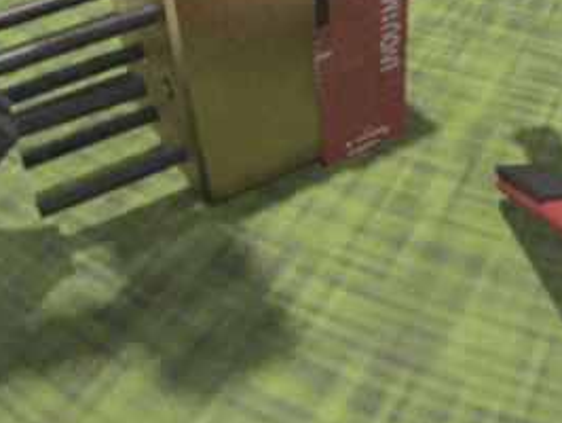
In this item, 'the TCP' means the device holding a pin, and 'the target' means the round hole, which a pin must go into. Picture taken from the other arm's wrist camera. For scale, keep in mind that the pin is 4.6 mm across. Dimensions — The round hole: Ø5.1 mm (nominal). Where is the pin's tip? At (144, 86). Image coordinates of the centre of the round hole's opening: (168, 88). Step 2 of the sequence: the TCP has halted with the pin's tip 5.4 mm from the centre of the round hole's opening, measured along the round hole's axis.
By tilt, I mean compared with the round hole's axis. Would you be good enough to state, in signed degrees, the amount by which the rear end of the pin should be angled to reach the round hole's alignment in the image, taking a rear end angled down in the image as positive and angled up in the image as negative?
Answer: +2°
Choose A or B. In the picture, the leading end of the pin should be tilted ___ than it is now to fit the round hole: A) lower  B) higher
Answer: B
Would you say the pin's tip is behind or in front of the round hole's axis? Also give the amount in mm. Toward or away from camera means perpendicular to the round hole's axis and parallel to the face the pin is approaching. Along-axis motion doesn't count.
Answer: Unclear from this view: probably between 4.0 mm in front and 6.0 mm behind. I'd look again from closer, or from another side.
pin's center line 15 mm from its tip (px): (81, 107)
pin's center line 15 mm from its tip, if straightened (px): (82, 108)
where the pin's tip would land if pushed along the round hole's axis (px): (166, 78)
